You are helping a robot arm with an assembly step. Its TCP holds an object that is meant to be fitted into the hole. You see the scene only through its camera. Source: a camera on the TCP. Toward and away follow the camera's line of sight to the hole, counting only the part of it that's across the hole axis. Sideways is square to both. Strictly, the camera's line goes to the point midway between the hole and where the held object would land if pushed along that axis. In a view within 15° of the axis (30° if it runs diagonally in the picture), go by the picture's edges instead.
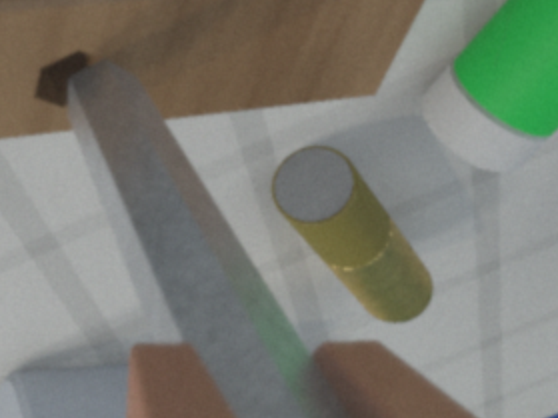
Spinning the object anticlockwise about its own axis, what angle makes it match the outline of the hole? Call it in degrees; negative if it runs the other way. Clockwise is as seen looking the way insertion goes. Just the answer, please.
-2
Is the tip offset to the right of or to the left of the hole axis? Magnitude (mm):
Right, 2.6 mm
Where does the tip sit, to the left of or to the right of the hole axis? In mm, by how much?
Right, 2.6 mm
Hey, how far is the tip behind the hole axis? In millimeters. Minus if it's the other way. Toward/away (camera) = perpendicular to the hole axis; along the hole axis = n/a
2.5
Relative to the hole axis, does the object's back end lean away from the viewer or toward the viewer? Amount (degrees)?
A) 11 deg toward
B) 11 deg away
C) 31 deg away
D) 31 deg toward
D
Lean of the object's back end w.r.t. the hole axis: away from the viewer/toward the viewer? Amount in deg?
Toward, 31 deg
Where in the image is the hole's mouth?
(70, 79)
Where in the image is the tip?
(101, 94)
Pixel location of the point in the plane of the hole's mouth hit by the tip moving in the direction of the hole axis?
(95, 82)
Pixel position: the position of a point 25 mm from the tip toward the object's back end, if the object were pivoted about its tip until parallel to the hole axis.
(181, 266)
